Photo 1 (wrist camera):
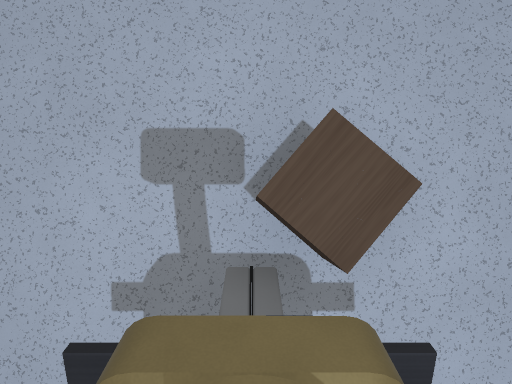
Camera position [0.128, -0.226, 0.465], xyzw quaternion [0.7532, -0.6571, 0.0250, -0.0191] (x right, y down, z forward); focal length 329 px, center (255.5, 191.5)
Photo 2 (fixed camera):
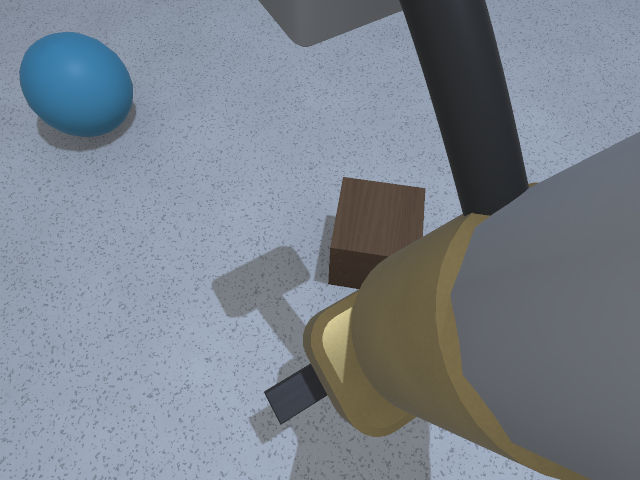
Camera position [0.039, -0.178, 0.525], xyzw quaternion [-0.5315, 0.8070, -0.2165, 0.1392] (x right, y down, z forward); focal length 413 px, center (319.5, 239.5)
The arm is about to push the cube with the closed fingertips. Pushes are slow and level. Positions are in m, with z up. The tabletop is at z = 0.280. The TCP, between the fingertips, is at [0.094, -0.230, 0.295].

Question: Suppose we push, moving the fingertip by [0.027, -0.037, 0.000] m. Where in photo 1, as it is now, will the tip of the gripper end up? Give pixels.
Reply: [329, 235]

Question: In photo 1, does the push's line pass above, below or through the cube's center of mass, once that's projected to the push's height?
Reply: Below it

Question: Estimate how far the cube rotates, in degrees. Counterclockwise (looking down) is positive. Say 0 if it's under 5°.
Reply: 32
